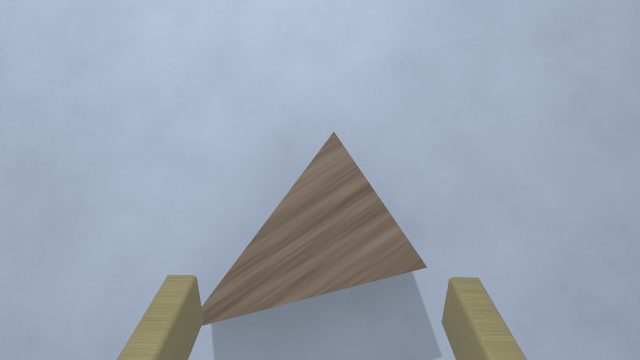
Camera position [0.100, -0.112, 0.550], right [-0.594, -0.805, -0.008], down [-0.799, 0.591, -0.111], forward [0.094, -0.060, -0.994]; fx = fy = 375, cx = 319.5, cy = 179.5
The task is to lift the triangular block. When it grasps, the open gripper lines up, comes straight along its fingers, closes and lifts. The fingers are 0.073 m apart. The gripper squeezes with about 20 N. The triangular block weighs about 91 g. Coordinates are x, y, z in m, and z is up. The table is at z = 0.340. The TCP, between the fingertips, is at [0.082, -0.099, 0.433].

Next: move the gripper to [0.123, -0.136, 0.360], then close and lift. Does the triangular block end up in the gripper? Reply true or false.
false

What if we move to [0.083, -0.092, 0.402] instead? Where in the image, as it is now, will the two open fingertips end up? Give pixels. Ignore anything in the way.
[213, 287] and [403, 289]
